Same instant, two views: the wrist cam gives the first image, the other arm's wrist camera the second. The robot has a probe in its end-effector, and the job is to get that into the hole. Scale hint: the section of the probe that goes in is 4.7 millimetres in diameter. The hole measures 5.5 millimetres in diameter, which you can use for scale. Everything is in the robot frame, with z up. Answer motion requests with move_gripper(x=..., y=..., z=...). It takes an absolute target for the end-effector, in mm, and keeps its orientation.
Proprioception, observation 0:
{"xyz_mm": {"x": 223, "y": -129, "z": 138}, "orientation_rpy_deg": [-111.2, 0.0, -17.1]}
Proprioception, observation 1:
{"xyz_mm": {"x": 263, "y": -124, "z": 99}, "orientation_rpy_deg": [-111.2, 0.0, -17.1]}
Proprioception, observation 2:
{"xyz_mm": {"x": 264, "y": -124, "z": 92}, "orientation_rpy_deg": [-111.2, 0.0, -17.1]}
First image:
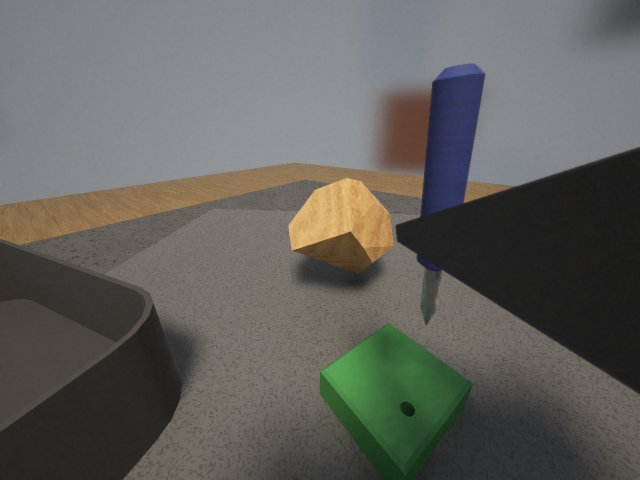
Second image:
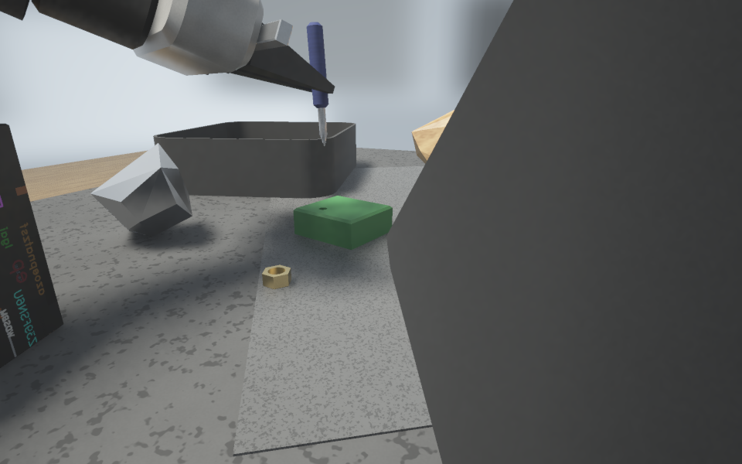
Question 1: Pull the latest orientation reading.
[-111.2, 0.0, -17.1]

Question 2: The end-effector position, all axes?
{"x": 264, "y": -124, "z": 92}
